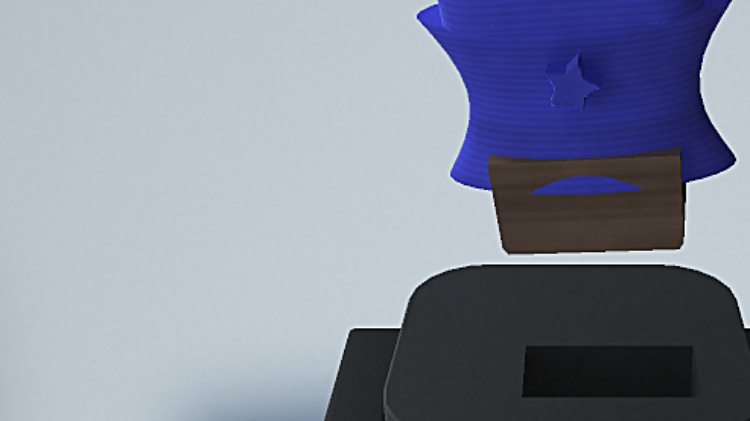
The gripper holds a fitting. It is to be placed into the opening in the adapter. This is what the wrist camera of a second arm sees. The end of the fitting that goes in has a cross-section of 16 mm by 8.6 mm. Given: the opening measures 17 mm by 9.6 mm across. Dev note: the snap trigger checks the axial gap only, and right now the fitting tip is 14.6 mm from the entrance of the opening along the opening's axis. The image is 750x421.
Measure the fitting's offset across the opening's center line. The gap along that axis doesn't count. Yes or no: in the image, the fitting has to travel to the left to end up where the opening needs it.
No
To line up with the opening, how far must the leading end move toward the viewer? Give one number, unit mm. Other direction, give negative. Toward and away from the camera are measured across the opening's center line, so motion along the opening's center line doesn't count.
1.2
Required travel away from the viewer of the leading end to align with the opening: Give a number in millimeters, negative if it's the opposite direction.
-1.2
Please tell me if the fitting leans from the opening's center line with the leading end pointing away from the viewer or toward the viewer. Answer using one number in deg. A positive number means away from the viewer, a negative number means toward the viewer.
9
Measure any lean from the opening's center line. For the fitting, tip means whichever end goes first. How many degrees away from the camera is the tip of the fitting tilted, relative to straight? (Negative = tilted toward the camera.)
9°
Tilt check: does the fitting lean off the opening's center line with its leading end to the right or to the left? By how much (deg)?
Right, 6 degrees
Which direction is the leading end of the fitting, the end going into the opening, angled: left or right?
right
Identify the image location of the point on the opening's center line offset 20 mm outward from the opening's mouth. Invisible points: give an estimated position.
(615, 175)
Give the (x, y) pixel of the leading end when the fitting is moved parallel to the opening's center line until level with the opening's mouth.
(595, 364)
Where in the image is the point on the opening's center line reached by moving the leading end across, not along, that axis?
(614, 232)
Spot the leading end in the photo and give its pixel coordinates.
(597, 226)
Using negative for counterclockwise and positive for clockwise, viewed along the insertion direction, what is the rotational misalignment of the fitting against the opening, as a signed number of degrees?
+6°
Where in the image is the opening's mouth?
(610, 370)
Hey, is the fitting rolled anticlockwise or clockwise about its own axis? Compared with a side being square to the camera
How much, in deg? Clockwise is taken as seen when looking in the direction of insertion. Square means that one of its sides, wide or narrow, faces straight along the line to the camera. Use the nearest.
Clockwise, 8 degrees
